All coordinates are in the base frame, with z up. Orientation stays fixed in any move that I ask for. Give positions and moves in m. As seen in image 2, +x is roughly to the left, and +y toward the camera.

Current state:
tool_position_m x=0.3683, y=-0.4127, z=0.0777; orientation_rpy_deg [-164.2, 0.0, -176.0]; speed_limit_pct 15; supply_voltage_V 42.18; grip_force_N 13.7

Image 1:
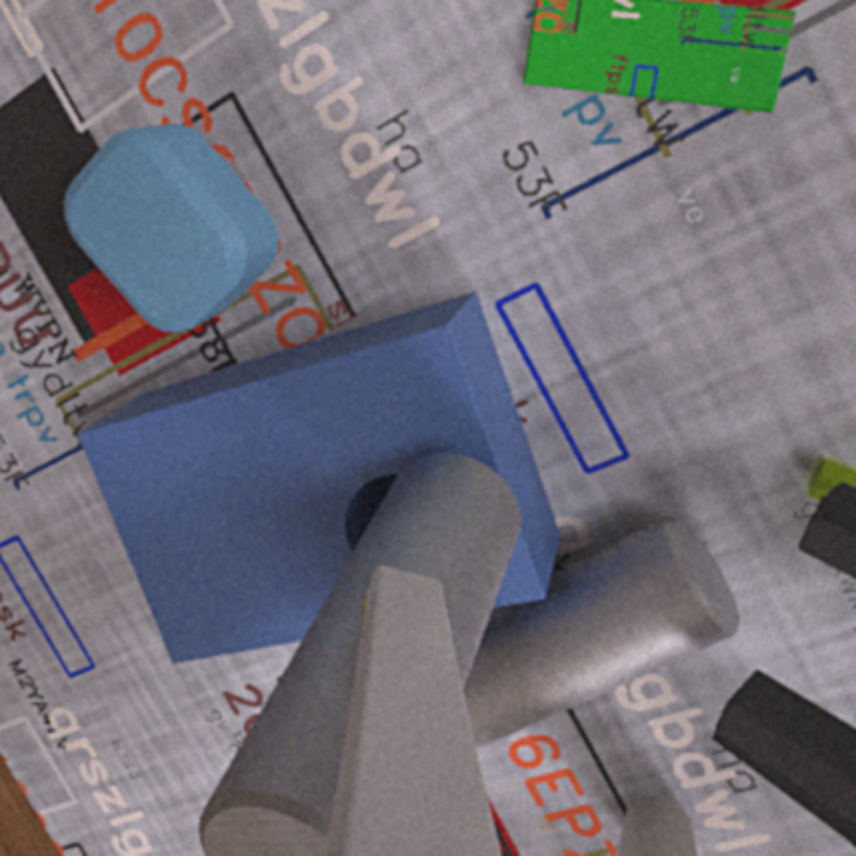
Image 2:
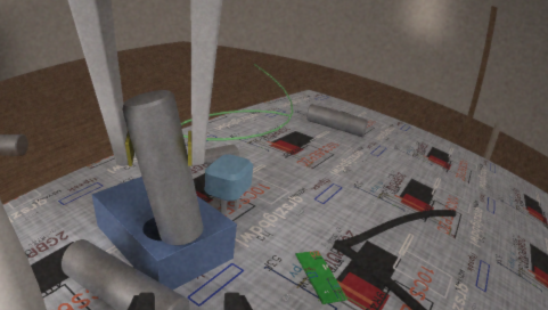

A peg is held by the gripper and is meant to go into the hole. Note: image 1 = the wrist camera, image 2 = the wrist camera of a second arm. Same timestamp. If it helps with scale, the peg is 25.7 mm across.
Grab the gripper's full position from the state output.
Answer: x=0.3683, y=-0.4127, z=0.0777
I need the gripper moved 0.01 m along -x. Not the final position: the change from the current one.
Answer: x=-0.0100, y=0.0000, z=0.0000
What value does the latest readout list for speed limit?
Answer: 15%
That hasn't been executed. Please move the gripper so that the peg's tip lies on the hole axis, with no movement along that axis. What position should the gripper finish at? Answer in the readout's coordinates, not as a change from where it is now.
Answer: x=0.3802, y=-0.4198, z=0.0777
